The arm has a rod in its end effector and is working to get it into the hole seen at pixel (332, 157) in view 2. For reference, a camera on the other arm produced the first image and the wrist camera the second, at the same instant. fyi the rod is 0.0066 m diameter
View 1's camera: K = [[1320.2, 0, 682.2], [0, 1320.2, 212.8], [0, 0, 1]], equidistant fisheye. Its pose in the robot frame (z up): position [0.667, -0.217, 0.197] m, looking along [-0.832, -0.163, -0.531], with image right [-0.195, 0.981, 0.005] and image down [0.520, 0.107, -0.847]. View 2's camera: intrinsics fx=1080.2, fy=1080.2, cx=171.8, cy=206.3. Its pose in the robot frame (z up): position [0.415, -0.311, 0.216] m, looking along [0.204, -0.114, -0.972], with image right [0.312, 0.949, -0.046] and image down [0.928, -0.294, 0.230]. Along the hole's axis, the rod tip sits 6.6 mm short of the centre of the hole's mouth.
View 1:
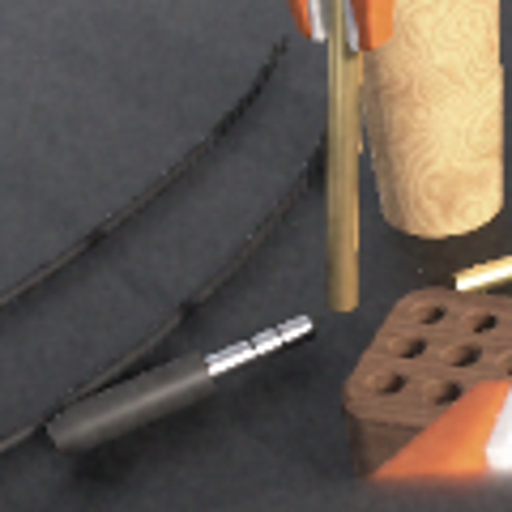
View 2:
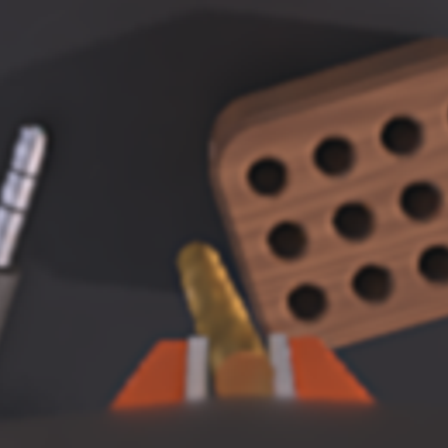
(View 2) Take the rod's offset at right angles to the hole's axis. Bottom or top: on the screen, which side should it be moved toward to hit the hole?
top
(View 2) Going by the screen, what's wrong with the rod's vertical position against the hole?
It's low
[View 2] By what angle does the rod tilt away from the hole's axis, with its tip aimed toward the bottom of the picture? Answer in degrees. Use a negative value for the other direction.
6.3
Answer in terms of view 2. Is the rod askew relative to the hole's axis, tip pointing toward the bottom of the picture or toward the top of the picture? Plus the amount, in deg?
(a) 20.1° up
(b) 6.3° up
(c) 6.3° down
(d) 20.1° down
c
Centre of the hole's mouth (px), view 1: x=479, y=319
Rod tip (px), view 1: x=341, y=302
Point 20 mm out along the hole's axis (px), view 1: x=471, y=241
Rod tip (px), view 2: x=197, y=261
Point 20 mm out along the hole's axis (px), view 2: x=345, y=180
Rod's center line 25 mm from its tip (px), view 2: x=208, y=290
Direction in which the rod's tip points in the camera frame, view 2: [-0.05, -0.12, 0.99]
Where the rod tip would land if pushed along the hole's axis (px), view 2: x=198, y=251
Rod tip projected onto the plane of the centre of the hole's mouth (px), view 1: x=345, y=327
